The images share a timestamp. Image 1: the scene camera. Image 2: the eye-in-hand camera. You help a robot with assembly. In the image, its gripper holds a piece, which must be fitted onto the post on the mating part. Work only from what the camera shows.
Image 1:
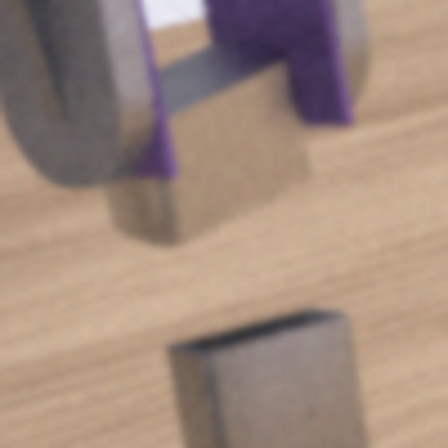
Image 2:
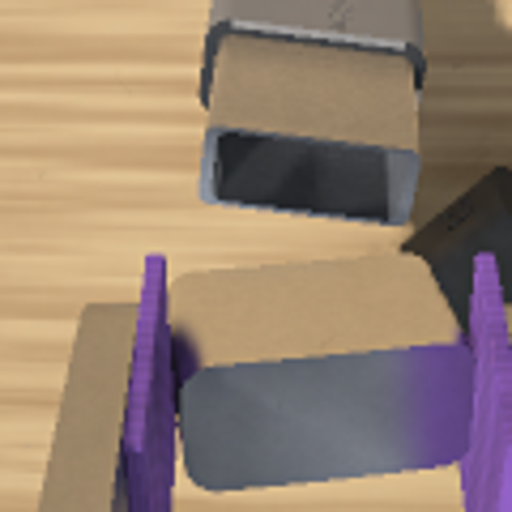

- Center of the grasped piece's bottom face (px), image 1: (214, 201)
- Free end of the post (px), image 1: (258, 330)
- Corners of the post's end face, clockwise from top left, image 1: (161, 347), (310, 307), (353, 314), (204, 355)
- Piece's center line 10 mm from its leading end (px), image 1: (198, 129)
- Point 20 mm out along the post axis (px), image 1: (233, 174)
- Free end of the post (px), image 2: (308, 177)
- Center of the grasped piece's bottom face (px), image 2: (299, 321)
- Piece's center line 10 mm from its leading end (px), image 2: (318, 378)
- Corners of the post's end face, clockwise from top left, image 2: (205, 124), (423, 151), (407, 228), (196, 202)
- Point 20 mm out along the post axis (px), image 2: (304, 305)
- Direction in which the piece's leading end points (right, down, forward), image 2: [-0.16, -0.32, 0.93]
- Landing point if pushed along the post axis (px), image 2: (303, 219)
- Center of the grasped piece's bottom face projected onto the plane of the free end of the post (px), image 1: (234, 326)
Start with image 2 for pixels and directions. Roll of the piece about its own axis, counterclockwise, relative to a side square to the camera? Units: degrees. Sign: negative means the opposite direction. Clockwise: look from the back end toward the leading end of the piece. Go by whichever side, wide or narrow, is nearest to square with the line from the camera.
-15
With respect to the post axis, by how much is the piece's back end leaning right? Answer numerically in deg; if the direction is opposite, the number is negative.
11
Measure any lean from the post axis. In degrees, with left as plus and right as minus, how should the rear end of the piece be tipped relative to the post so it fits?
+11°
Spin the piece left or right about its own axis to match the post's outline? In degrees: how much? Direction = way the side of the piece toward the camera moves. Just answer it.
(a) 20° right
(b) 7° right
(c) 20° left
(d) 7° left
b
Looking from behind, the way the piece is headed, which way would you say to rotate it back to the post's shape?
Clockwise.
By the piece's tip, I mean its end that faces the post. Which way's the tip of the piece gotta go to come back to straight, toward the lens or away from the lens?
Toward
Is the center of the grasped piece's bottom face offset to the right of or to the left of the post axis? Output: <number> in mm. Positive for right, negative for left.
-0.4
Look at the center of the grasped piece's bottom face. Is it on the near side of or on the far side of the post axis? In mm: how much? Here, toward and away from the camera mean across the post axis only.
5.1 mm to the far side
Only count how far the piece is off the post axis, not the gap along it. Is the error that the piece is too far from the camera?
Yes
